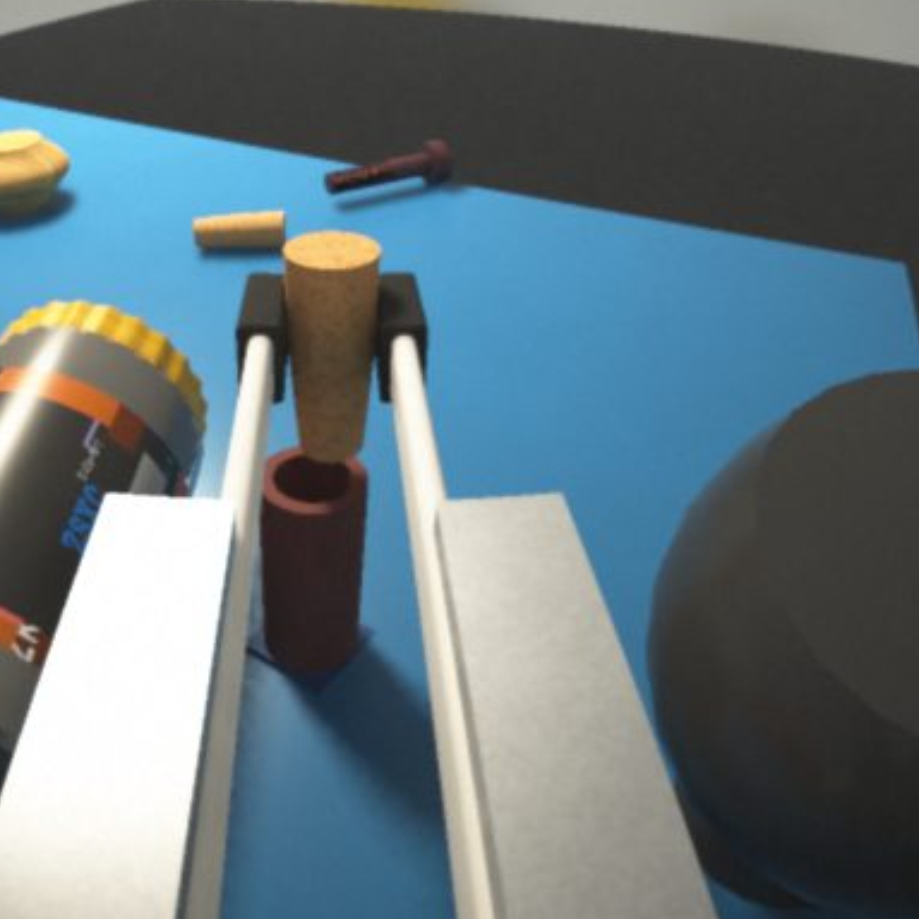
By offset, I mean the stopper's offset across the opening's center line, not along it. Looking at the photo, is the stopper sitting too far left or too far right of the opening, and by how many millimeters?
Too far right, 3.3 mm
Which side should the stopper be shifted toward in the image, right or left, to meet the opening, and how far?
Left, 3.3 mm
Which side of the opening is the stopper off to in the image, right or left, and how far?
Right, 3.3 mm
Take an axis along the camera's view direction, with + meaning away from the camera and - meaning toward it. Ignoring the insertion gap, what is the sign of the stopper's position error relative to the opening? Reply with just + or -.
+
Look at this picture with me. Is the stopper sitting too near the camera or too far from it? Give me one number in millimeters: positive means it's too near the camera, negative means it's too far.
-1.6 mm
